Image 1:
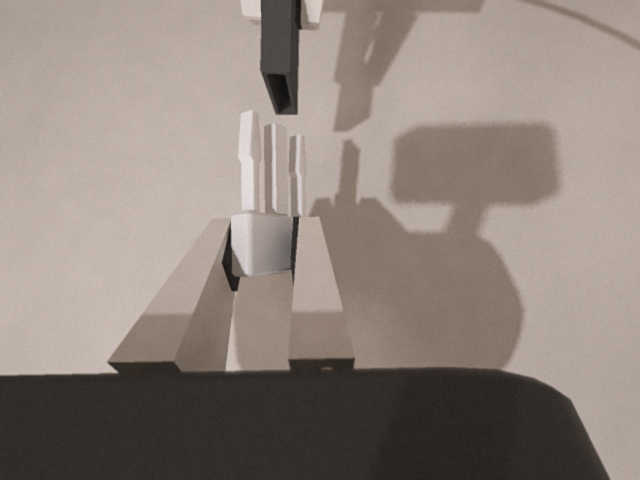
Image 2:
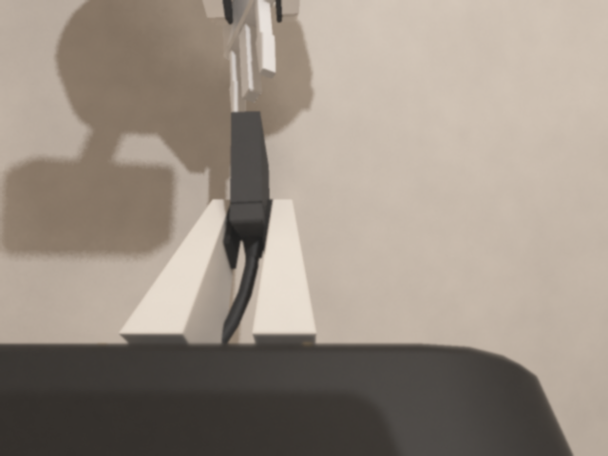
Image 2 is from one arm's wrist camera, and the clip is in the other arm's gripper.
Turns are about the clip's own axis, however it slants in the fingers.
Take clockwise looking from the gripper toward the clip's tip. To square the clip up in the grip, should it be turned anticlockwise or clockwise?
clockwise
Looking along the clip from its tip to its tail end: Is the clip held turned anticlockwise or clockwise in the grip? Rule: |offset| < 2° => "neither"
clockwise
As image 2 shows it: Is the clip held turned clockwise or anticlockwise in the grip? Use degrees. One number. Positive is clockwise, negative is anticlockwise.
31
